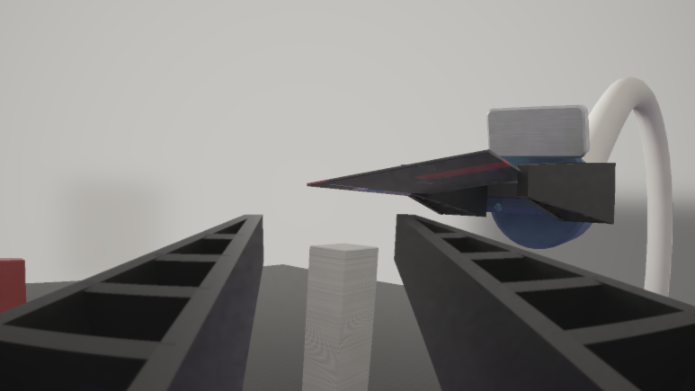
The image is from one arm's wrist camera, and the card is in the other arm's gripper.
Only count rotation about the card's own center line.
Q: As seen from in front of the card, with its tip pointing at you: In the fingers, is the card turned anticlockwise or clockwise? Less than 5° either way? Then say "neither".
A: anticlockwise
